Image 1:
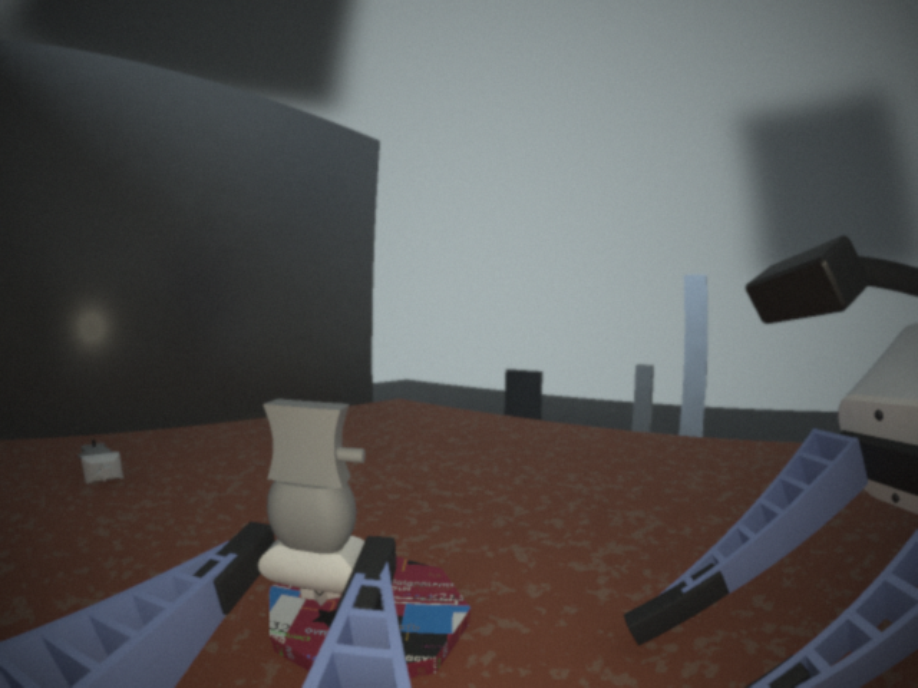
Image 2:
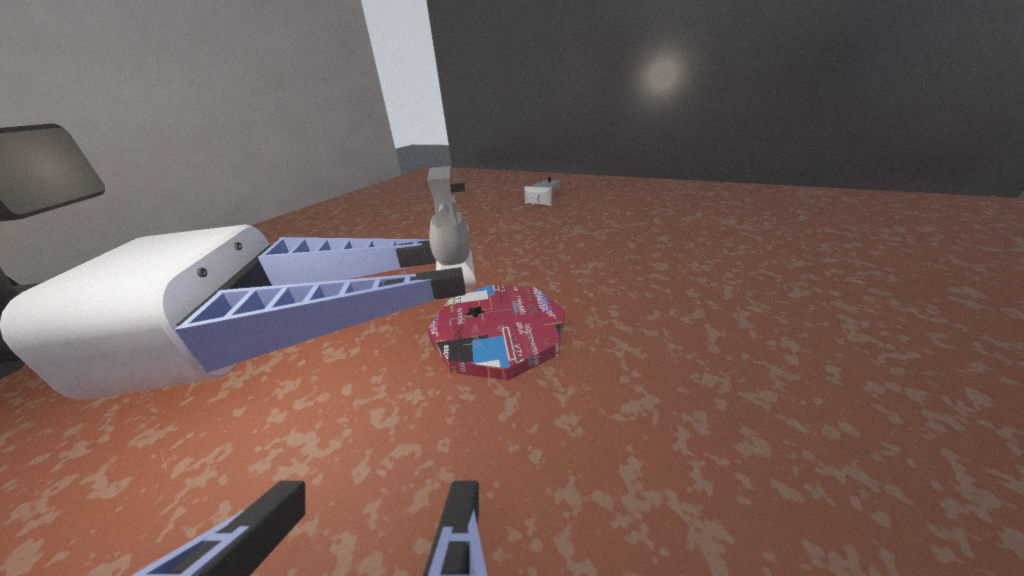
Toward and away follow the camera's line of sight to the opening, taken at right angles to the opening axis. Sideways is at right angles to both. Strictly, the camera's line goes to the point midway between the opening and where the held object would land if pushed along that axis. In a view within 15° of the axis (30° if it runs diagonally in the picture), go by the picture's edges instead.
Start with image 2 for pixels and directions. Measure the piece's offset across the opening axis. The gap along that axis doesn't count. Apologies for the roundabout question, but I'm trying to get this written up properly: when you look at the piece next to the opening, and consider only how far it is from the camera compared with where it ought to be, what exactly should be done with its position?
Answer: Move it farther from the camera
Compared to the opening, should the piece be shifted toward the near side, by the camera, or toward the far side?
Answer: Toward the far side, 1.1 mm.
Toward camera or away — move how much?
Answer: 1.1 mm away from the camera.
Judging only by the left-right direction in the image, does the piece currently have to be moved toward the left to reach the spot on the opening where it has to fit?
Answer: No
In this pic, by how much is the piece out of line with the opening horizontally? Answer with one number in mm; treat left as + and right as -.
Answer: +8.5 mm
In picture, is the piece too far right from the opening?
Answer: No
